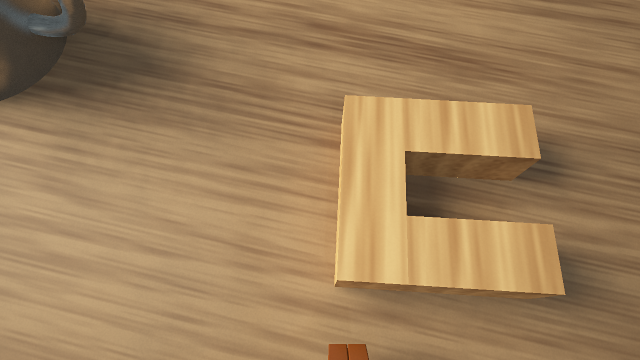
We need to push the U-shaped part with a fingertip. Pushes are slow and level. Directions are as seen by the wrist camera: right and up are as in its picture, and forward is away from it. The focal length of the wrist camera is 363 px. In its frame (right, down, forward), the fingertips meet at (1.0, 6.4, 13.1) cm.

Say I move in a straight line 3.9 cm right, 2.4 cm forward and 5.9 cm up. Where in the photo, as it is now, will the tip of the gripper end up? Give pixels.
(434, 191)

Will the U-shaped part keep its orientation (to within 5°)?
Yes
